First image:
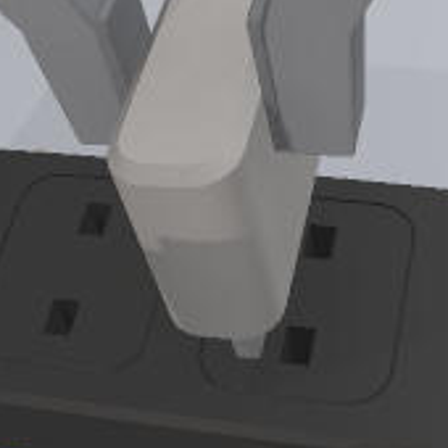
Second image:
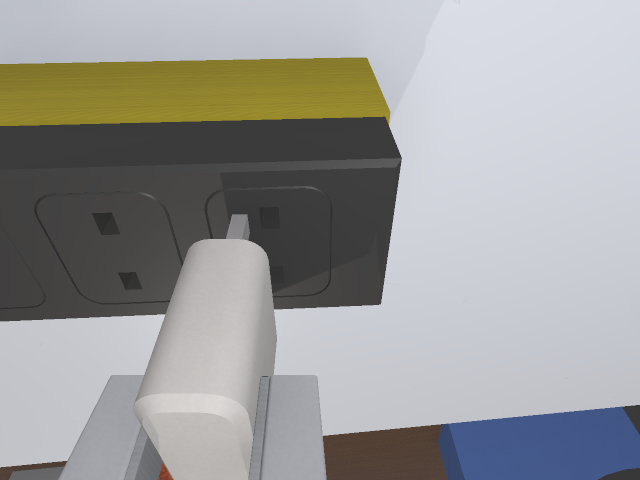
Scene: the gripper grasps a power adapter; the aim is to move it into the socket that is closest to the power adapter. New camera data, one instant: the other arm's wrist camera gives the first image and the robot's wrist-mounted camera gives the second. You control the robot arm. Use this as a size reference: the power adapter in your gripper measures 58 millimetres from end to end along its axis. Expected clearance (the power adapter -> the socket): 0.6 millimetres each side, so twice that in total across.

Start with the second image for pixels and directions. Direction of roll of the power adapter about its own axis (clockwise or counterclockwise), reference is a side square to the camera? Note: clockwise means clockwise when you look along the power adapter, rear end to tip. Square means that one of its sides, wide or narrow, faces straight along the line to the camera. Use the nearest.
counterclockwise
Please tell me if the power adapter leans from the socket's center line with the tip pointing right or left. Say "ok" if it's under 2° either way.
right
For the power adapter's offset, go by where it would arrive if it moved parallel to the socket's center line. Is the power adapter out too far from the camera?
Yes
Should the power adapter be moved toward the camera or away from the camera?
toward the camera
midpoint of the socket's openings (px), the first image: [309, 292]
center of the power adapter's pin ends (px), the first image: [265, 290]
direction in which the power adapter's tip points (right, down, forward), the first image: [0.08, 0.51, 0.85]
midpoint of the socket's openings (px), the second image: [272, 248]
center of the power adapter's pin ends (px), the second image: [246, 252]
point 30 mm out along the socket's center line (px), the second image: [269, 333]
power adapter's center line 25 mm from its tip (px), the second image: [232, 321]
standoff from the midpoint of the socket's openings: 0.2 mm
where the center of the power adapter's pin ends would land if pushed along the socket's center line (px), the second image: [246, 251]
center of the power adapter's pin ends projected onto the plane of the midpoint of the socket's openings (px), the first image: [265, 291]
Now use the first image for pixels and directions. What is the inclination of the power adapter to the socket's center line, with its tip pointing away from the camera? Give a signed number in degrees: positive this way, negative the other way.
-1
